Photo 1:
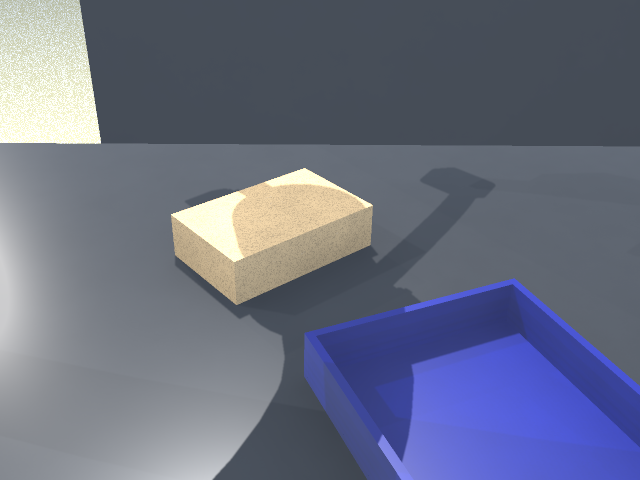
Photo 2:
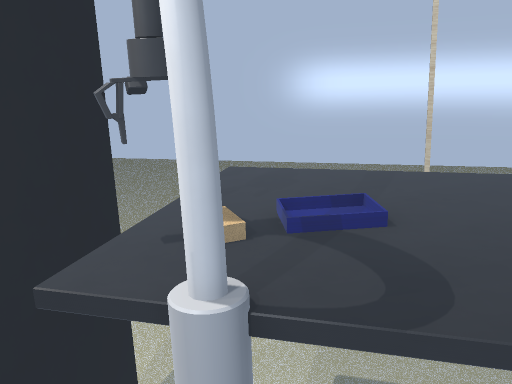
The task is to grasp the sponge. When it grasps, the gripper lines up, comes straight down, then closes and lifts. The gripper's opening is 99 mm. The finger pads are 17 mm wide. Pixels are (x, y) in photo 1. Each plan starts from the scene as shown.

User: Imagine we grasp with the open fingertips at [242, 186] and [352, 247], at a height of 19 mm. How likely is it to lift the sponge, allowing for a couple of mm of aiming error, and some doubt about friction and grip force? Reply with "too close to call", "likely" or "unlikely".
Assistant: likely

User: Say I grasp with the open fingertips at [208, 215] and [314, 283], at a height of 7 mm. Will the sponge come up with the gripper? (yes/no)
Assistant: yes

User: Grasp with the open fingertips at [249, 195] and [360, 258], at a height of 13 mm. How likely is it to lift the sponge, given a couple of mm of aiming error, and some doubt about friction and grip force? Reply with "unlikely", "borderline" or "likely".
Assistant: likely

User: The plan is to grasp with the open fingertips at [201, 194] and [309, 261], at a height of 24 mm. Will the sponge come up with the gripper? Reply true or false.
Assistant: true

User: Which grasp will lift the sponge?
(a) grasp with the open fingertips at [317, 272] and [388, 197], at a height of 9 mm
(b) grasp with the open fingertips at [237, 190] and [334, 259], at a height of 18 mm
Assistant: (b)

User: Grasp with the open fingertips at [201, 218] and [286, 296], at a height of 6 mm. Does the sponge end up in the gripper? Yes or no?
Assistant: Yes
